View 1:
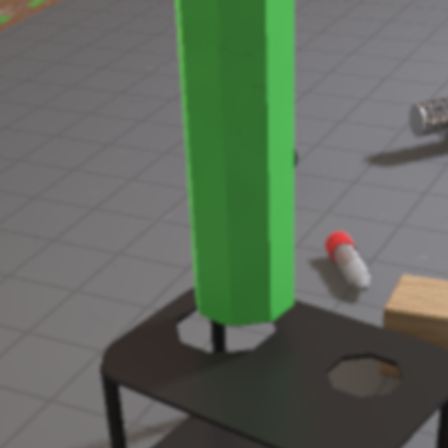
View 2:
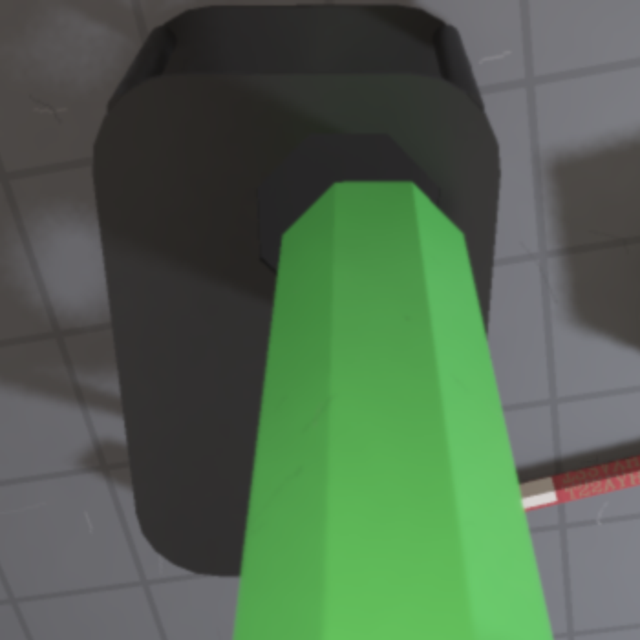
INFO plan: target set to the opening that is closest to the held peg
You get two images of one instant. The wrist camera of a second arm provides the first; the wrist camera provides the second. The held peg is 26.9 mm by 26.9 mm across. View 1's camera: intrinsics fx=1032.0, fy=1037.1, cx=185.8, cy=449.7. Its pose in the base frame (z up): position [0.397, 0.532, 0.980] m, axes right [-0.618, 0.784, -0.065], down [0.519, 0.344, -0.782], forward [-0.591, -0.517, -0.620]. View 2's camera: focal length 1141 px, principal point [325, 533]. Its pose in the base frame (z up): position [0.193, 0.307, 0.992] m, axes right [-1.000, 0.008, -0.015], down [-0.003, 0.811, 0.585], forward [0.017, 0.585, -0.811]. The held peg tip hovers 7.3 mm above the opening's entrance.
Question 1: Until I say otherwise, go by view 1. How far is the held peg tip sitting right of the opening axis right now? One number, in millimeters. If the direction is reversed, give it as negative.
5.5
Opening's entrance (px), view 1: [225, 325]
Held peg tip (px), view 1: [243, 301]
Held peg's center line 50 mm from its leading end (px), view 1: [237, 133]
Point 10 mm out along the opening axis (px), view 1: [224, 295]
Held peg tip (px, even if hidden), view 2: [372, 268]
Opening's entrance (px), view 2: [348, 224]
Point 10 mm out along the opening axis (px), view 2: [348, 249]
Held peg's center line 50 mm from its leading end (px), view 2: [379, 437]
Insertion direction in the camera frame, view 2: [0.02, -0.59, 0.81]
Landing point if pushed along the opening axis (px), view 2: [371, 250]
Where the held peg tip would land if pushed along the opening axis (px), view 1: [244, 323]
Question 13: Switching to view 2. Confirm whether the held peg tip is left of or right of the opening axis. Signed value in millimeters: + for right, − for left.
3.5
